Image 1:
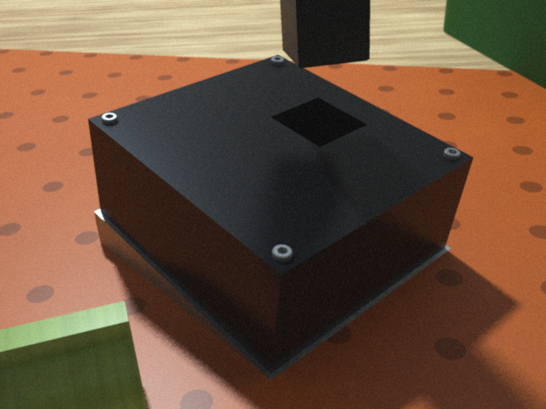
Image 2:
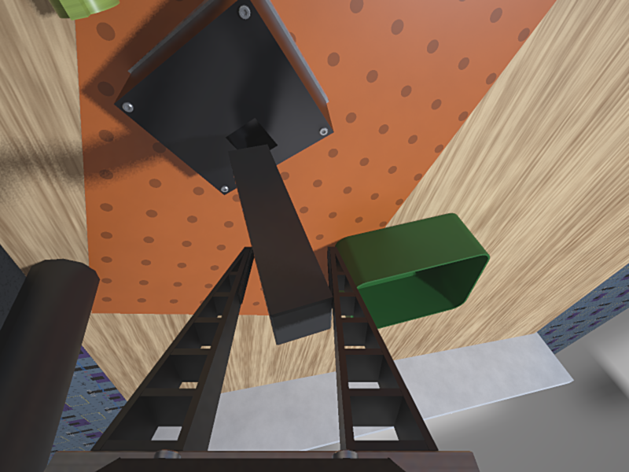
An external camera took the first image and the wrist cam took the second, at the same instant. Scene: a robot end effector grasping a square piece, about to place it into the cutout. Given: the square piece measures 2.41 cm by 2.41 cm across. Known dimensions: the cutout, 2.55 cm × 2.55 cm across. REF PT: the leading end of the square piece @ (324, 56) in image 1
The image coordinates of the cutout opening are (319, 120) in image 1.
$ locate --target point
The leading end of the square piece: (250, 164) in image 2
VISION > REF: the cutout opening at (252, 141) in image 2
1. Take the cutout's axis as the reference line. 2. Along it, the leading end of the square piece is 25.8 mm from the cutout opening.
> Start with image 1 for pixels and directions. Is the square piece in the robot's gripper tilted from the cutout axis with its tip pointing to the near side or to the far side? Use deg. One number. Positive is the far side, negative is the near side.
-10
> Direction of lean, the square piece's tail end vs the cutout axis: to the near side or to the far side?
far side
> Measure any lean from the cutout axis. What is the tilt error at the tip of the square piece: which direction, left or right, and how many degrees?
Right, 8°
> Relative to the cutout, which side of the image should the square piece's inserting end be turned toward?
Left
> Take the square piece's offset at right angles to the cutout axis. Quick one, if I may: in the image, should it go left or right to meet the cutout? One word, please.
right
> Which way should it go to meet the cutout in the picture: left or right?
Right
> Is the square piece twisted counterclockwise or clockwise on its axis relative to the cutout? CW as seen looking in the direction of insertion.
clockwise
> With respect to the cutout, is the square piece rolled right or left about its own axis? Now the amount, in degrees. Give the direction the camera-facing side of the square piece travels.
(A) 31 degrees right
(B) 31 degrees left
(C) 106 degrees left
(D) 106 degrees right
B
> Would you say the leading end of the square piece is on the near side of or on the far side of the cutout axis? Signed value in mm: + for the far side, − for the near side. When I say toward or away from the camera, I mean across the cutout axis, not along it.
-0.7
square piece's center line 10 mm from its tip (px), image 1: (323, 27)
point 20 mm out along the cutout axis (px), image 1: (325, 71)
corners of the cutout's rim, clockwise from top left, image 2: (225, 137), (255, 117), (278, 145), (249, 162)
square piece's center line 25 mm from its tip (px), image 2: (258, 187)
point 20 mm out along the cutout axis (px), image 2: (251, 159)
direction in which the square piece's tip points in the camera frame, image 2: [-0.31, -0.69, 0.66]
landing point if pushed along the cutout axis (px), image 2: (251, 140)
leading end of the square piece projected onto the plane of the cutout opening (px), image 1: (316, 121)
